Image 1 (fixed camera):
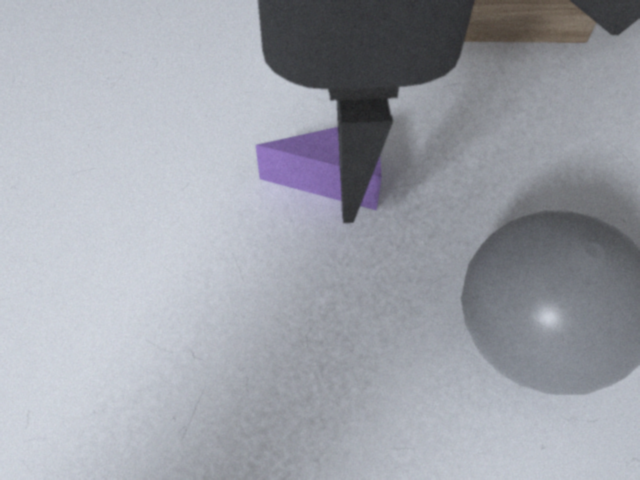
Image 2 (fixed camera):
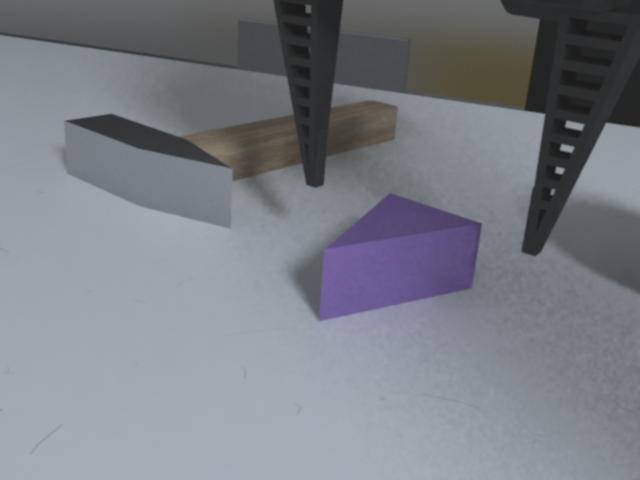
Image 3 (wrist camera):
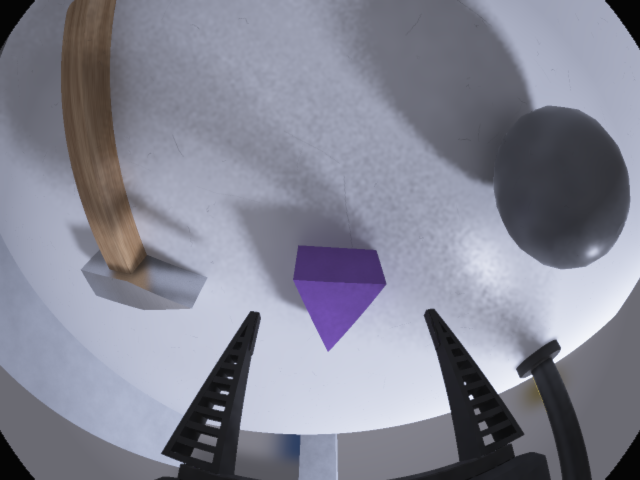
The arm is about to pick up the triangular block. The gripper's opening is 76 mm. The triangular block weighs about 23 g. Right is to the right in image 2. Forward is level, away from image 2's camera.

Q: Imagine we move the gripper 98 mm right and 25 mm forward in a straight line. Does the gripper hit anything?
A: Yes
